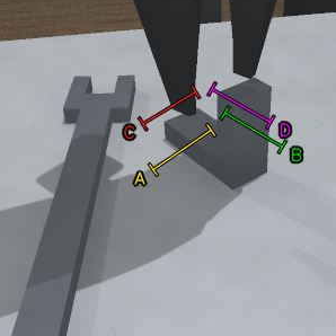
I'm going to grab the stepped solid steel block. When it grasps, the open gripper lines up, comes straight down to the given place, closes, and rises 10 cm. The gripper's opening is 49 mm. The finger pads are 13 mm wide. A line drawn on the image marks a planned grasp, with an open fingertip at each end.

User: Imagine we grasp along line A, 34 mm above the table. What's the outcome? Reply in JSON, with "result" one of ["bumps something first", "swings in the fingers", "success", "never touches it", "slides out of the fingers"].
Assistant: {"result": "bumps something first"}
